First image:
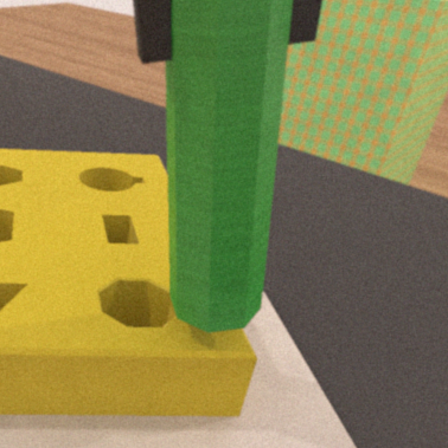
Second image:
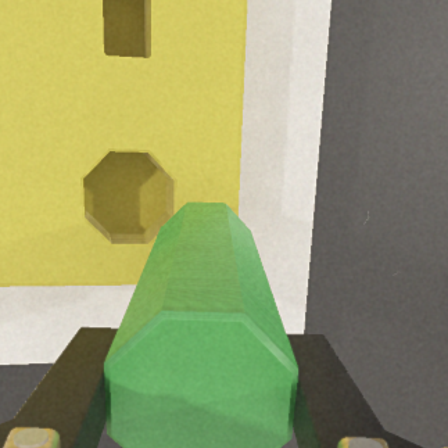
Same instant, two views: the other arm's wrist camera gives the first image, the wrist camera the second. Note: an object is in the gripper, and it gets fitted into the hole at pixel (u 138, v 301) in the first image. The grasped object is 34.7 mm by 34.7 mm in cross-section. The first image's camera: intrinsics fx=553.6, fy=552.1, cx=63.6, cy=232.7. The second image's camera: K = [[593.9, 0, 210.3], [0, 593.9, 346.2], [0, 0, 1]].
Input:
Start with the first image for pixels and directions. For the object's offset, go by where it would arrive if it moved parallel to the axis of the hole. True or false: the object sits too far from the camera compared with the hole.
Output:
False
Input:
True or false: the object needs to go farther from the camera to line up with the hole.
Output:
True
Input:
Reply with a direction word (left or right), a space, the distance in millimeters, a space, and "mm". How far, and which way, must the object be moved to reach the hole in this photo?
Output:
left 32 mm
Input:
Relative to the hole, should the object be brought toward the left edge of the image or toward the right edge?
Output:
It should be brought toward the left edge.
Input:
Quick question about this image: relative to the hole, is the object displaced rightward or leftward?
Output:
It's displaced rightward.
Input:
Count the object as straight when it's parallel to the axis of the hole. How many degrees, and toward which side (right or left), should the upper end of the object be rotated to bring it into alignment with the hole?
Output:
9° to the right
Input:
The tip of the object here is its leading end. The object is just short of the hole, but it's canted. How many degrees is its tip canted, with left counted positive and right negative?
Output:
-9°
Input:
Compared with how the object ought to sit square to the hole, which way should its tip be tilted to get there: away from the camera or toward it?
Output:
Toward it
